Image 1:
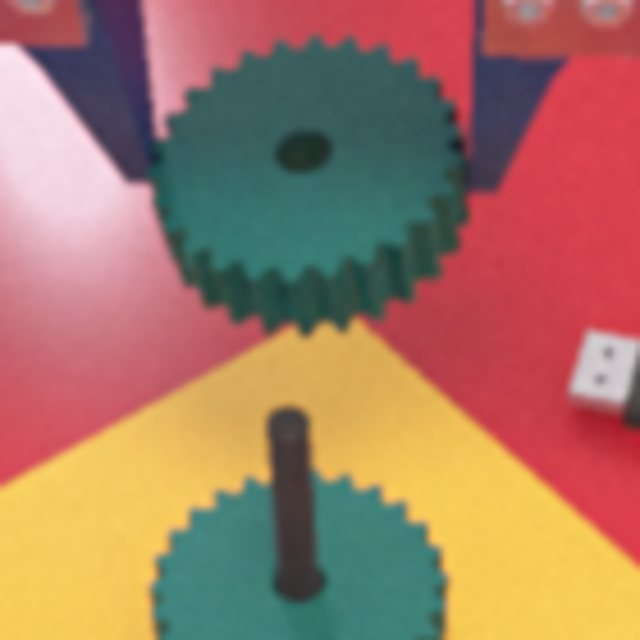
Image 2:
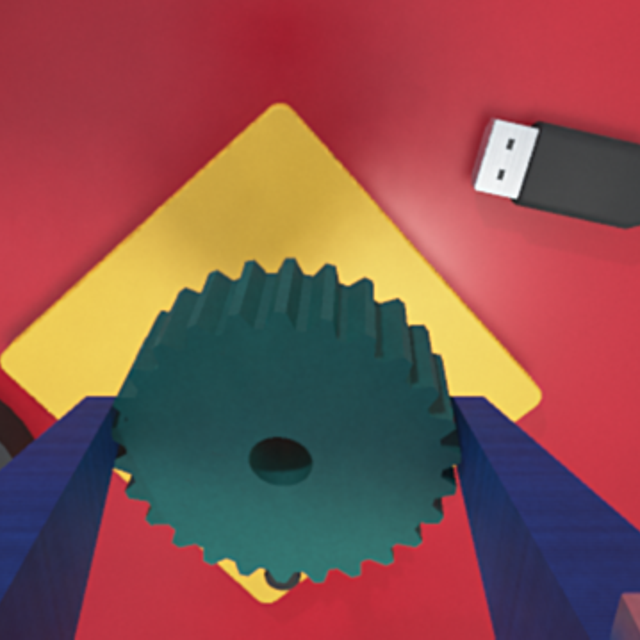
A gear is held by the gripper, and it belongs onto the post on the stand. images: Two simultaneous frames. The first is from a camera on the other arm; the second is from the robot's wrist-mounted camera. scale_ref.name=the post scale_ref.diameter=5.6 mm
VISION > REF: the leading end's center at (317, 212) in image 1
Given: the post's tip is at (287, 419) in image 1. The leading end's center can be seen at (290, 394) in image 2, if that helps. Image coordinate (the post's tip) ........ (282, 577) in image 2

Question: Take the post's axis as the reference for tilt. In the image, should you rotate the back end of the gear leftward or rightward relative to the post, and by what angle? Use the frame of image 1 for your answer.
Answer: Rightward, 7°

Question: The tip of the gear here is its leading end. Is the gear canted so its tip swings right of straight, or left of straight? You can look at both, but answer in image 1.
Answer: Right

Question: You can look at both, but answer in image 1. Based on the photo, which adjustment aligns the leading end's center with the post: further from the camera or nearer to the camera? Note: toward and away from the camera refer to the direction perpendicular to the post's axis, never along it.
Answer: Nearer

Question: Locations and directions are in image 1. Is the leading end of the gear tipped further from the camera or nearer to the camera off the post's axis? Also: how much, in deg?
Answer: 9 degrees further

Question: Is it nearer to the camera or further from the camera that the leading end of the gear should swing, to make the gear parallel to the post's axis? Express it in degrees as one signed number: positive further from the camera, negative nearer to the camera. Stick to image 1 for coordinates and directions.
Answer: -9
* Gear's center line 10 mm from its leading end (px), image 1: (306, 162)
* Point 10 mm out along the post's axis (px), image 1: (283, 362)
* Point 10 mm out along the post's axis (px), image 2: (282, 634)
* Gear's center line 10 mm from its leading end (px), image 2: (282, 449)
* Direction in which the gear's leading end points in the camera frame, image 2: [0.10, -0.41, 0.90]
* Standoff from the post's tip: 0.005 m
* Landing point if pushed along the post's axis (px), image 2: (289, 377)
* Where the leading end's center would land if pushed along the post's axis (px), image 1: (318, 238)

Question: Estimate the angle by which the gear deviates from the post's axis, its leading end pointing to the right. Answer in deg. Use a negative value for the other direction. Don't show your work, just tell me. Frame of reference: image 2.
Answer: 6
